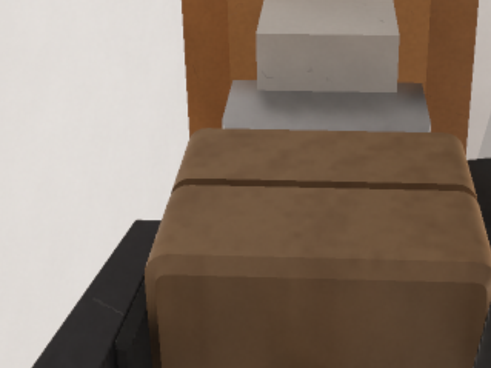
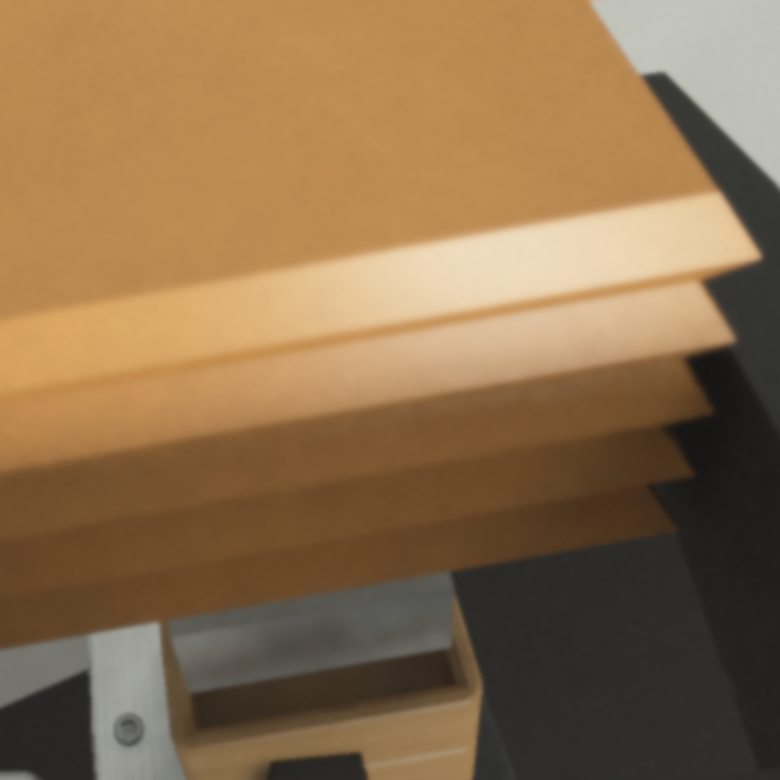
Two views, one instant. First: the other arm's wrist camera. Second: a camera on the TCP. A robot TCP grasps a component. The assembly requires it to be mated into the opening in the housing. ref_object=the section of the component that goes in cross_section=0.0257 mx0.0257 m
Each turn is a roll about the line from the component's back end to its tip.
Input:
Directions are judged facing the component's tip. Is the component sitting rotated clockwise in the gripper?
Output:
Yes
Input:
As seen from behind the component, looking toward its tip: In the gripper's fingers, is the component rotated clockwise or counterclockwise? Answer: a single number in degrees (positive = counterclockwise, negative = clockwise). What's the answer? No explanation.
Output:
4
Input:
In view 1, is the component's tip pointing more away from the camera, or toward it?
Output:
Toward
